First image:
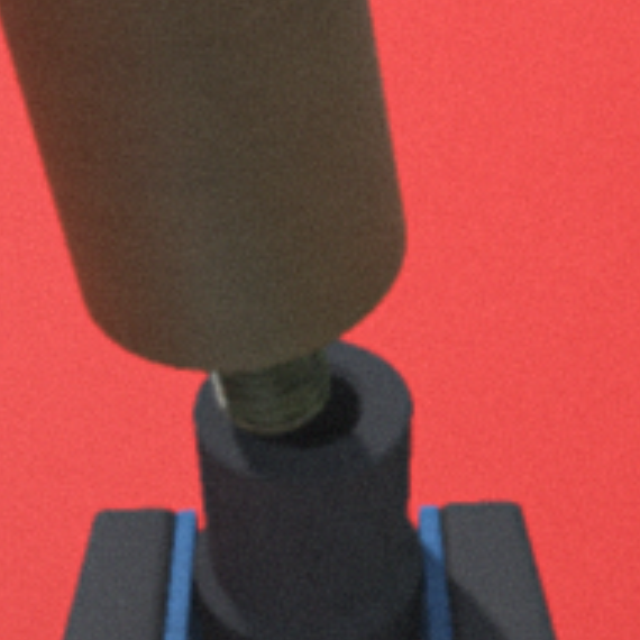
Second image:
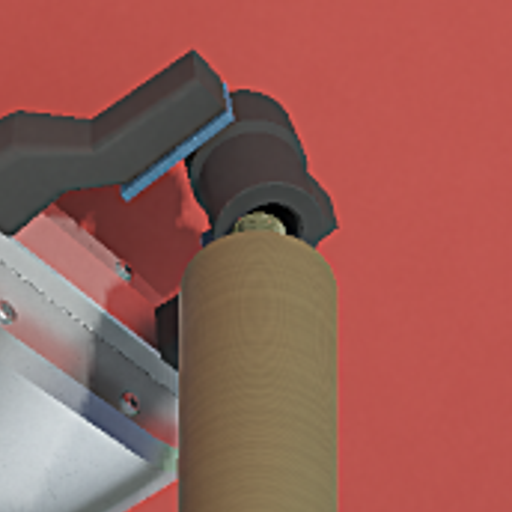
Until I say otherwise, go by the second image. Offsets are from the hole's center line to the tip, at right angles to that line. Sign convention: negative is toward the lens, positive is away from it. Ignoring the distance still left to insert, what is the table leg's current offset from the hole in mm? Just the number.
-2
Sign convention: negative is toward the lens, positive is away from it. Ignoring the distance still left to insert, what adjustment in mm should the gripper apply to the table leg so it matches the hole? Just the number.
2
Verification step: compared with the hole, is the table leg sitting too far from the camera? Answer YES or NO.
NO
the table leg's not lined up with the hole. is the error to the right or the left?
to the left
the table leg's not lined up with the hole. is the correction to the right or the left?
to the right
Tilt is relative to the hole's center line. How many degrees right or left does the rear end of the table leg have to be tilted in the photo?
10° right.
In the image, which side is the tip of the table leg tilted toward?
Right
